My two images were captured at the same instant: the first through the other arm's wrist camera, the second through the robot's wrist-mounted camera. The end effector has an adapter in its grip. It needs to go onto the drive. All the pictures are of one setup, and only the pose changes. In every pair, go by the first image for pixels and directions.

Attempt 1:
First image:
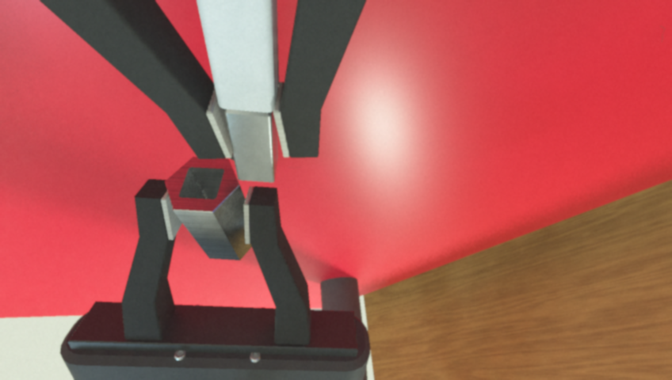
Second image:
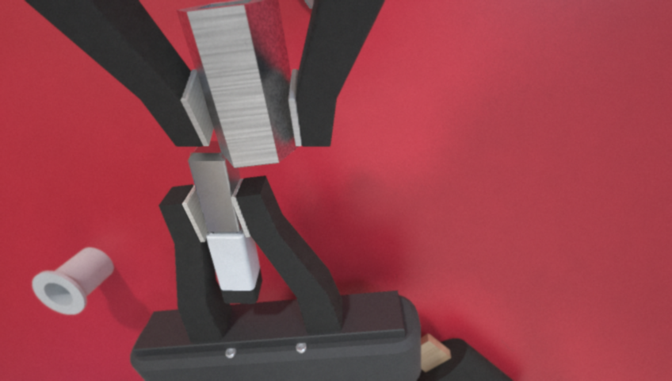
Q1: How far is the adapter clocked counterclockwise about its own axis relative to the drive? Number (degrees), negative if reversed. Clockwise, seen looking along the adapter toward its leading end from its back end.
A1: 2.8
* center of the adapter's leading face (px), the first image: (202, 182)
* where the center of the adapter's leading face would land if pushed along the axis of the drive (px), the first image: (200, 178)
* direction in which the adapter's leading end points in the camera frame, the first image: [0.01, -0.55, -0.83]

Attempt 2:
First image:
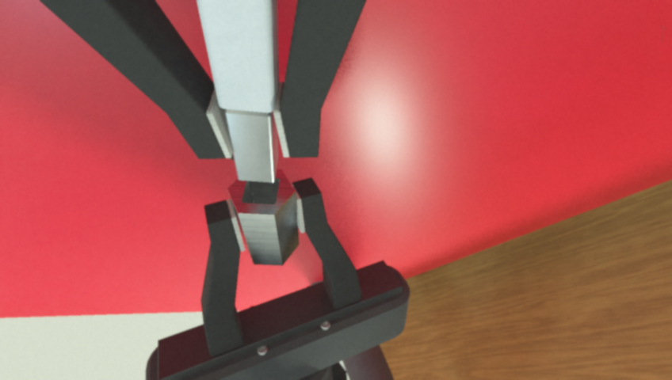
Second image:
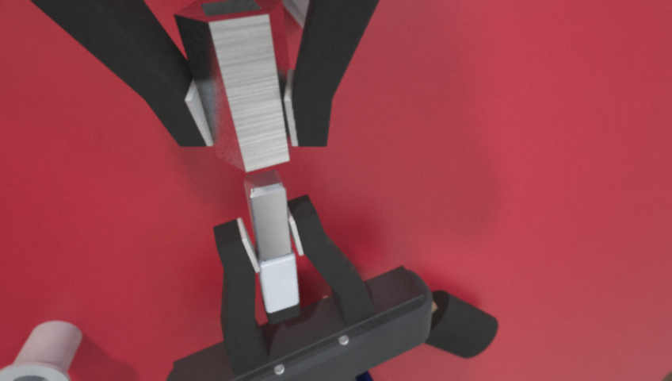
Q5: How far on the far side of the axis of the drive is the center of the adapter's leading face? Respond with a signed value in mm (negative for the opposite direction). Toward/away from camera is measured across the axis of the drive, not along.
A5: 0.0
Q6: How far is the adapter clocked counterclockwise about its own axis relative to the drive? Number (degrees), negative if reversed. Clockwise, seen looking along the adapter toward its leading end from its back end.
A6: 1.4
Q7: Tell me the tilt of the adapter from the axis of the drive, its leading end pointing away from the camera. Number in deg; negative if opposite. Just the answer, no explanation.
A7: 4.1
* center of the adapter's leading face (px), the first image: (261, 190)
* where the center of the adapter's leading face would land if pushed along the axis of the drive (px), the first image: (258, 170)
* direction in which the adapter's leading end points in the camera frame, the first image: [0.05, -0.62, -0.79]

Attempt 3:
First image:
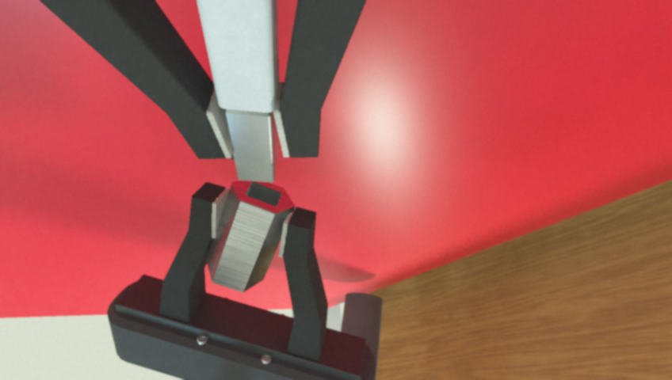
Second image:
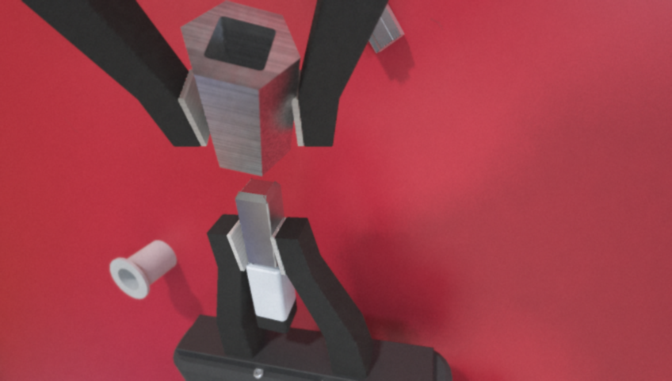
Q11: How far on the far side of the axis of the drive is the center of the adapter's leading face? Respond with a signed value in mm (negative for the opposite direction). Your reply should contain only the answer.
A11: 1.1
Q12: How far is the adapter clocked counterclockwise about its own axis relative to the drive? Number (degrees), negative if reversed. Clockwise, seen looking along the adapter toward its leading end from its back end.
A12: 8.3
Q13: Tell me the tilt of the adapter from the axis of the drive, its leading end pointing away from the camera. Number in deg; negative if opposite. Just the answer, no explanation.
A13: 24.9
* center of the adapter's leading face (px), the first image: (264, 193)
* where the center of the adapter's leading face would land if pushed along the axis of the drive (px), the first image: (261, 167)
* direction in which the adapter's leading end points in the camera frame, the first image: [0.39, -0.83, -0.39]

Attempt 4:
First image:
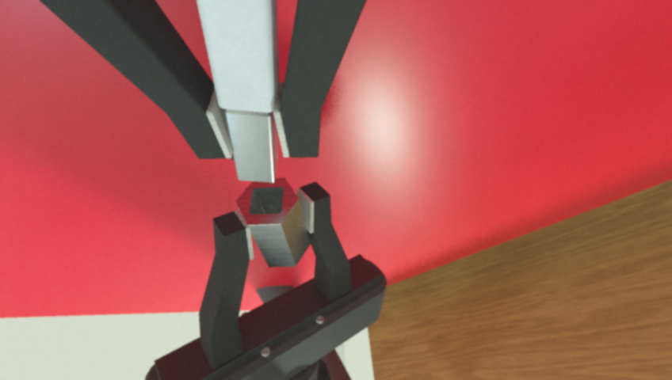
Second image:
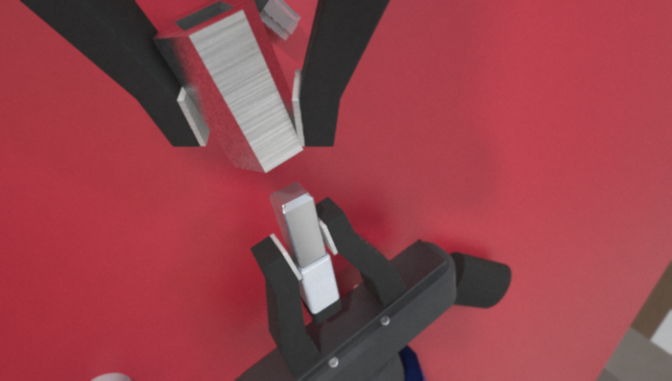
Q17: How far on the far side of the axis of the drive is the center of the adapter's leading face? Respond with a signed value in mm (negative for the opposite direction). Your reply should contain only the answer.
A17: 0.3
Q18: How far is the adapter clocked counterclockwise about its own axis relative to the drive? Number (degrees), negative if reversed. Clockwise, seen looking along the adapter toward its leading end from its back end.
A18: -1.3
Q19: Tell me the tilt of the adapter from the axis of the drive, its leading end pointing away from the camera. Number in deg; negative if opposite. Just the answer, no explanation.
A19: 2.2
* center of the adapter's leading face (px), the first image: (266, 200)
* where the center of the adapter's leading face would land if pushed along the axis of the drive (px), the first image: (264, 169)
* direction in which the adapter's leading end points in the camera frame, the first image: [-0.05, -0.58, -0.82]
